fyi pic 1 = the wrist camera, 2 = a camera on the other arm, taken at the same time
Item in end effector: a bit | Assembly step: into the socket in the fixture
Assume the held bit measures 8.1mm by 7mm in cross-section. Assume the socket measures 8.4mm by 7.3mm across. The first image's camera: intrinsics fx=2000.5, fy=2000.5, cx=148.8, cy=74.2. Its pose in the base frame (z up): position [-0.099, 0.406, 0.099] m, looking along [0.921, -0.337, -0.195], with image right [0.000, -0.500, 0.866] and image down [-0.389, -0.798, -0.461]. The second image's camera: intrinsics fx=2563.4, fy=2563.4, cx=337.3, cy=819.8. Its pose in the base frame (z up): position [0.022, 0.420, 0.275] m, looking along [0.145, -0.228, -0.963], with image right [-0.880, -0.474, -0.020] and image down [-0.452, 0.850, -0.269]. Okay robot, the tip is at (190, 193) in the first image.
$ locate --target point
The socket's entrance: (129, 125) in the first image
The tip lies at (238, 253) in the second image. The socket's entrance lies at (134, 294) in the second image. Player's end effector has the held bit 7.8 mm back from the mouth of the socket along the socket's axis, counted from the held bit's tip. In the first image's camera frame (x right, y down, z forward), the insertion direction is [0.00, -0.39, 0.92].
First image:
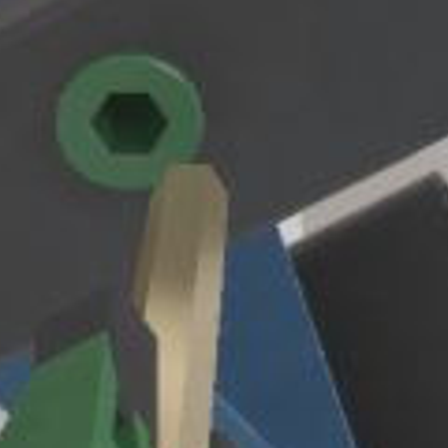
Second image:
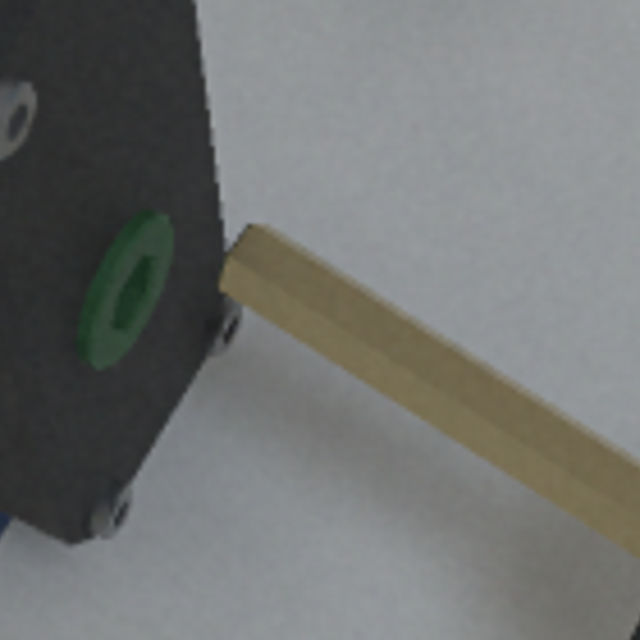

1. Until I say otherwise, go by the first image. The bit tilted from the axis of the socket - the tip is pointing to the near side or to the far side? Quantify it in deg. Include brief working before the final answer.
If it were straight, the bit would be seen about 26° from end-on
It's seen about 21° from end-on
Its back end leans 26 - 21 = 5° to the near side, so its tip points to the far side
Answer: far side, 5°
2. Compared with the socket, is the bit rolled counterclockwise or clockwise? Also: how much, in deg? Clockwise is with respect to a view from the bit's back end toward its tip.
counterclockwise, 1°
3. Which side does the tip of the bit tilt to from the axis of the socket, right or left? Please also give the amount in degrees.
right, 4°
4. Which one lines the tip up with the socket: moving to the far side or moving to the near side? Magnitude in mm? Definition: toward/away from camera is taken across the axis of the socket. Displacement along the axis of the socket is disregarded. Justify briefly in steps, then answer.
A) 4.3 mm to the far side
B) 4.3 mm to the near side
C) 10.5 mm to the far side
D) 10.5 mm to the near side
The first image: tip at (190, 193), socket at (129, 125)
The second image: tip at (238, 253), socket at (134, 294)
Let g be the gap along the axis, d the offset away from the first image's camera, and s the offset to the right in the first image
s ≈ 6.4 mm
In the first image it looks 6.9 mm out along the axis: 0.41 g + 0.91 d - 0.03 s = 6.9
In the second image it looks 7.2 mm out along the axis: 0.95 g + 0.23 d - 0.19 s = 7.2
Solving: g = 7.8 mm, d = 4.3 mm
Answer: B
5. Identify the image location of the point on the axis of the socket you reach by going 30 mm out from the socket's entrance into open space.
(126, 258)
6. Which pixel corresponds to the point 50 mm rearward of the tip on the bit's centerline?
(161, 411)
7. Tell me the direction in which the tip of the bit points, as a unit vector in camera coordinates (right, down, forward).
[0.07, -0.29, 0.95]
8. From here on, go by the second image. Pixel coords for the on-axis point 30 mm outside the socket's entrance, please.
(413, 430)
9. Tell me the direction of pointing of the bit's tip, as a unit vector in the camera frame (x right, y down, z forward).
[-0.82, -0.55, 0.16]
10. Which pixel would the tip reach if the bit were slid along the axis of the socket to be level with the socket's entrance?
(167, 219)
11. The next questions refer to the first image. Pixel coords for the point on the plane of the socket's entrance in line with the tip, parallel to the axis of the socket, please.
(188, 161)
